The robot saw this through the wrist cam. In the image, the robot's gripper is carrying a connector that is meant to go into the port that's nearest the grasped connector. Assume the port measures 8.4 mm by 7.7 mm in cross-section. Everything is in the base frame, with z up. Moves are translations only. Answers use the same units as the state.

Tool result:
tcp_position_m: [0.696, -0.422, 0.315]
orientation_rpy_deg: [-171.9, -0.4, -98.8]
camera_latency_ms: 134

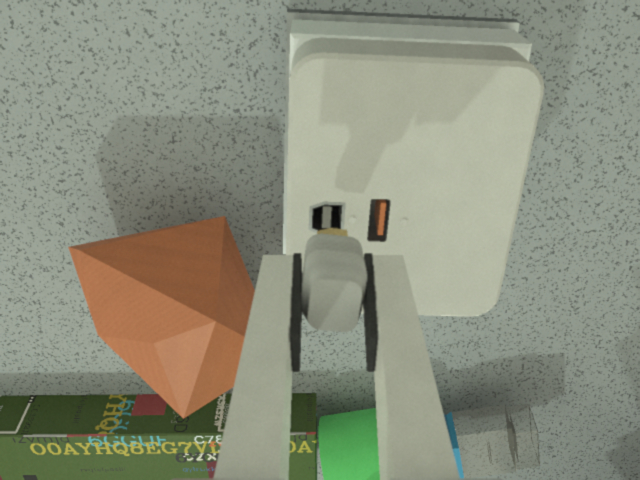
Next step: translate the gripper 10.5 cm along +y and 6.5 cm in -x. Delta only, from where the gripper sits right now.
[-0.065, 0.105, 0.000]
